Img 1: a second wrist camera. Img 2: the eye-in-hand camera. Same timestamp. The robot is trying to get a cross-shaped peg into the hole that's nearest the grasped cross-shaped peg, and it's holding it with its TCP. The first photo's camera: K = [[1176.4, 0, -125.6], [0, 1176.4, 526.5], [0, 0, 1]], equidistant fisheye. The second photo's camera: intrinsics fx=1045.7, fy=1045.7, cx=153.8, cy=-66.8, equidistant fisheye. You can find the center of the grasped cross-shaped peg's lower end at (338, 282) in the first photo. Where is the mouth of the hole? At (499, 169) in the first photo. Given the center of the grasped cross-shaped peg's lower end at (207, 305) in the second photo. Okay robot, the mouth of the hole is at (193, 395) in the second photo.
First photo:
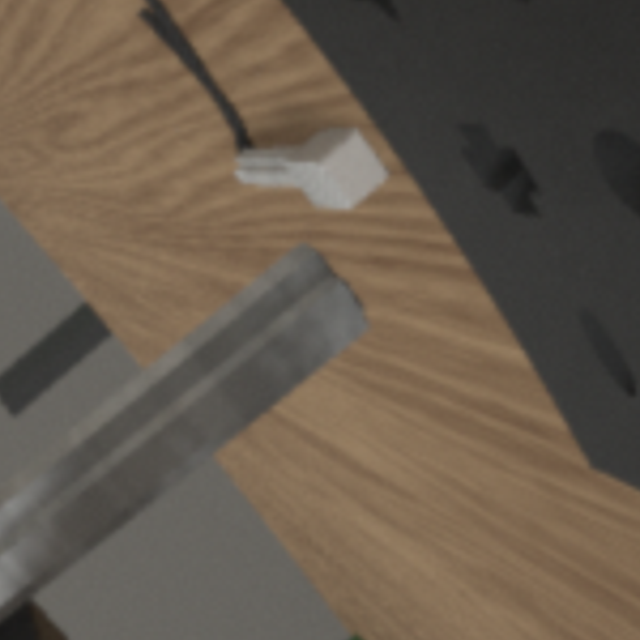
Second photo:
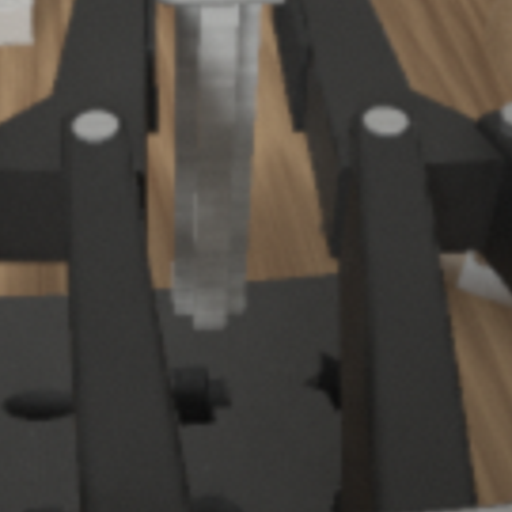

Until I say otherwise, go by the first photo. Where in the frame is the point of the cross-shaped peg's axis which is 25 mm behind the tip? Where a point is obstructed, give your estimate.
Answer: (180, 411)
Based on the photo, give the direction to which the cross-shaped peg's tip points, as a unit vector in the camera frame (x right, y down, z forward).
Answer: [0.74, -0.61, -0.29]
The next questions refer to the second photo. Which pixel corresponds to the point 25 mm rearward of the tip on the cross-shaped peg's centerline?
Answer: (211, 199)
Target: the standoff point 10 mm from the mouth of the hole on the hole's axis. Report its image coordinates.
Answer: (195, 366)
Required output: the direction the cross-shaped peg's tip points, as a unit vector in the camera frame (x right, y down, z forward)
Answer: [0.01, 0.90, 0.43]
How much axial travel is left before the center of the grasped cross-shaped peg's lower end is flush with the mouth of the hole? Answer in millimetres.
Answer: 25.3 mm
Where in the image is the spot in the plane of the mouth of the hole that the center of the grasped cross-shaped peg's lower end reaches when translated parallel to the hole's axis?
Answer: (201, 383)
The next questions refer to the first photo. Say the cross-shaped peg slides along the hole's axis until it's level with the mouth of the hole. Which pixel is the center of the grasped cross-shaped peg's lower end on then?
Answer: (480, 156)
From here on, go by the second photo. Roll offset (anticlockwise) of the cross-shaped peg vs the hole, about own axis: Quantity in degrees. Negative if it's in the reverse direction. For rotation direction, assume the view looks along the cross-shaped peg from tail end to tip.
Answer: -6
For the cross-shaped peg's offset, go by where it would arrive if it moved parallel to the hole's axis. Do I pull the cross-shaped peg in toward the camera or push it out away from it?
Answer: Pull it in toward the camera, 3.0 mm.
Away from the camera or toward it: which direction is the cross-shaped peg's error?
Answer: Away from the camera.
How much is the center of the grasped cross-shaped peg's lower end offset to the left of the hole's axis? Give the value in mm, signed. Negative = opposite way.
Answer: -1.4
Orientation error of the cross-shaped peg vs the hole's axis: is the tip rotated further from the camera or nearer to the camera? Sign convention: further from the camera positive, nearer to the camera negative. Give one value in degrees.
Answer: -6
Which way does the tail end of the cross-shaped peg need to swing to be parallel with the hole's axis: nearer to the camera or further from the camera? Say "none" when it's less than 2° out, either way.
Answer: Nearer
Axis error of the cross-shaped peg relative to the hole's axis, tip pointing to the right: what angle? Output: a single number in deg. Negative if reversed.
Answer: 2
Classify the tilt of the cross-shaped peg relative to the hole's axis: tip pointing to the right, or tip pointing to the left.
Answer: Right
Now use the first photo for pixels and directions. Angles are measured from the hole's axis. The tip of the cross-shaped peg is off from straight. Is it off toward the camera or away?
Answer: toward
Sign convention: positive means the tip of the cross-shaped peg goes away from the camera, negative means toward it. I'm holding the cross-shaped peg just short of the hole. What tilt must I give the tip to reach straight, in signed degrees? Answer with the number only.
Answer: 6
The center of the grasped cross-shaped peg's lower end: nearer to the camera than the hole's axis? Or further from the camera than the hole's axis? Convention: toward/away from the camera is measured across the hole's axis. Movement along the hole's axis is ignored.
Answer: Further
